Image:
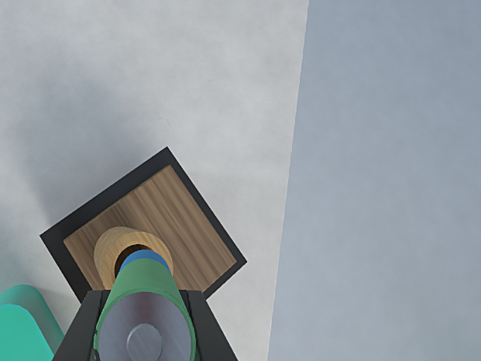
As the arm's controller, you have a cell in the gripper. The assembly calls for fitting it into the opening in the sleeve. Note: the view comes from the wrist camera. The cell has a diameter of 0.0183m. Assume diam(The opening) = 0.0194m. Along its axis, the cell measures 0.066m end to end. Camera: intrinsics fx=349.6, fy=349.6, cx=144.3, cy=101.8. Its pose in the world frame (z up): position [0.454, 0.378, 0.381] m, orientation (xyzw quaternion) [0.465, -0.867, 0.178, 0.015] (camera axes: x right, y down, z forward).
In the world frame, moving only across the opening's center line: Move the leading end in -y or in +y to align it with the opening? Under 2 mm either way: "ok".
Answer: ok
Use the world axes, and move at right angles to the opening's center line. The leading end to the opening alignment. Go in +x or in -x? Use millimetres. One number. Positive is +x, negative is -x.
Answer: -0.8
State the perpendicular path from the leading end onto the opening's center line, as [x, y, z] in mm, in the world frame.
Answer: [-0.8, -0.6, 0.0]
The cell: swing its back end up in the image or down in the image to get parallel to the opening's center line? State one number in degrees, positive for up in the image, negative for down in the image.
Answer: 0
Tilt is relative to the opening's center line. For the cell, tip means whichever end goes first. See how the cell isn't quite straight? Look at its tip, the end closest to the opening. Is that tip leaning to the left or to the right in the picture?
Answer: Right
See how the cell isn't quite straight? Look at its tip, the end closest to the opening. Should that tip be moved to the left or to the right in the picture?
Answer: Left
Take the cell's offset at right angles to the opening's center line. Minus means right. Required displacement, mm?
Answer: -0.9 mm
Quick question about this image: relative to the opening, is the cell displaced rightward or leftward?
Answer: It's displaced leftward.
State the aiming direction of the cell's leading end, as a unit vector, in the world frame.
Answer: [-0.11, -0.16, -0.98]
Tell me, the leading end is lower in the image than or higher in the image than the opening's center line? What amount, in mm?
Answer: 0.3 mm higher
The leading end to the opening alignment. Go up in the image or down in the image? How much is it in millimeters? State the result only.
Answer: 0.3 mm down
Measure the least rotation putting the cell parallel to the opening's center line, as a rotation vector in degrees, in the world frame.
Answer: [9, -6, 0]
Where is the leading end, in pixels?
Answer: (144, 277)
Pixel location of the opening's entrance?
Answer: (138, 270)
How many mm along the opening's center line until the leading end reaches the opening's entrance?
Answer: Hard to tell from nearly end-on: roughly 9 to 25 mm. A look from the side would settle it.
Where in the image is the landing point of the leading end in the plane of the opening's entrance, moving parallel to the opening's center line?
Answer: (136, 269)
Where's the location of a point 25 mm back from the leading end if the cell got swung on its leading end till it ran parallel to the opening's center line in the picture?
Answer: (161, 292)
